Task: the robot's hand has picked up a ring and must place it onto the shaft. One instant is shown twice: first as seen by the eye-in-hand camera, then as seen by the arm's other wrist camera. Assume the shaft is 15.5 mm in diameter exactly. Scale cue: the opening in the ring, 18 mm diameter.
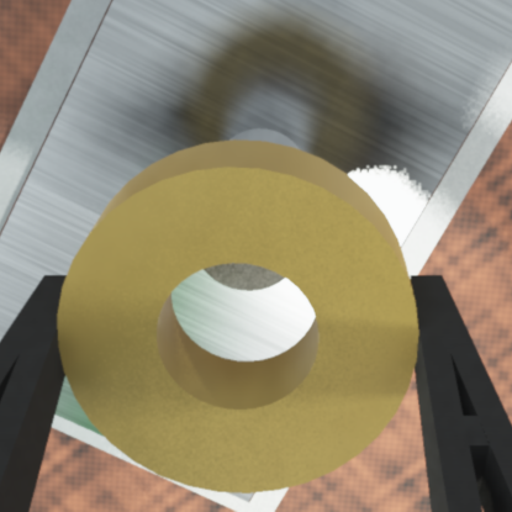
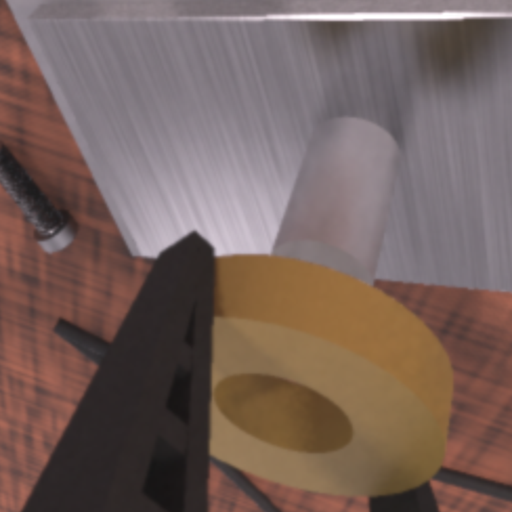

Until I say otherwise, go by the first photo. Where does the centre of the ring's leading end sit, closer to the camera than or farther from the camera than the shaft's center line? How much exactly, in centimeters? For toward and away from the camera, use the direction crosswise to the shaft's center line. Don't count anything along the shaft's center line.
0.1 cm farther
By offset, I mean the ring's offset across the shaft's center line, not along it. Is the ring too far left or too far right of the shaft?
right
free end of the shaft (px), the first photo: [248, 239]
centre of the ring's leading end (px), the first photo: [244, 295]
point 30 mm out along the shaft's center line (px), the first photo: [222, 376]
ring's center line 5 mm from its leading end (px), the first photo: [241, 317]
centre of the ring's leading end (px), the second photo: [300, 349]
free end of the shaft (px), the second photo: [319, 275]
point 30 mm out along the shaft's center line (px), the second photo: [260, 486]
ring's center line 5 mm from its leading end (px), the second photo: [290, 384]
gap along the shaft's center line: 1.3 cm
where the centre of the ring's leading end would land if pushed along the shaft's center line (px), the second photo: [322, 270]
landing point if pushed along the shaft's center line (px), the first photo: [253, 246]
